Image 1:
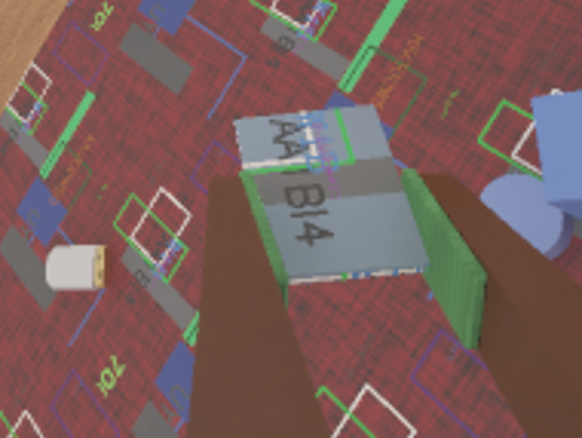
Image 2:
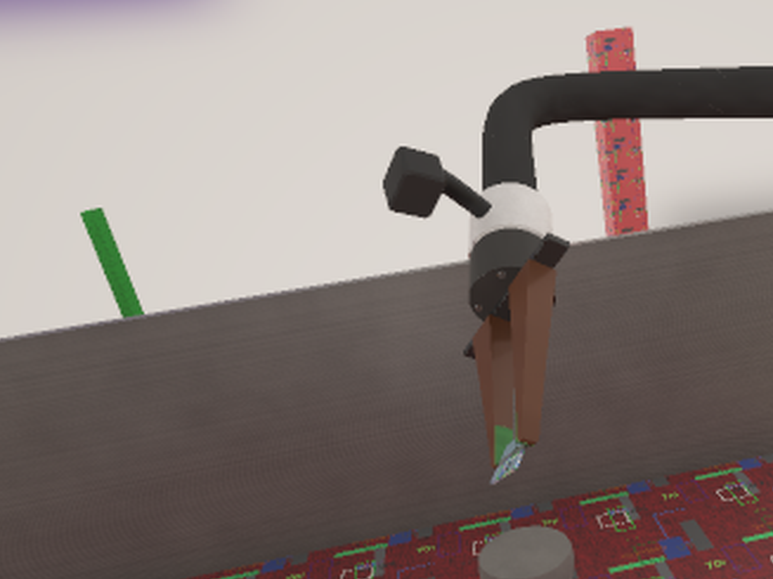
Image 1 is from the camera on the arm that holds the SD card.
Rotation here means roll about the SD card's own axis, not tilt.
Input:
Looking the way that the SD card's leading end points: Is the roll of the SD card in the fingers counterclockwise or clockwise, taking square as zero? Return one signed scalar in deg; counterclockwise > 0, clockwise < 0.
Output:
8
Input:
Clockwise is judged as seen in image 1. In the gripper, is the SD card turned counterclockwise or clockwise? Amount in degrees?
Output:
Counterclockwise, 8°
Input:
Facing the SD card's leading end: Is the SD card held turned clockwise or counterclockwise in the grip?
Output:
Clockwise
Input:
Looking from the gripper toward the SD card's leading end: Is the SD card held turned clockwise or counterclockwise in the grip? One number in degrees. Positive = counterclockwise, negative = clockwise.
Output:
8
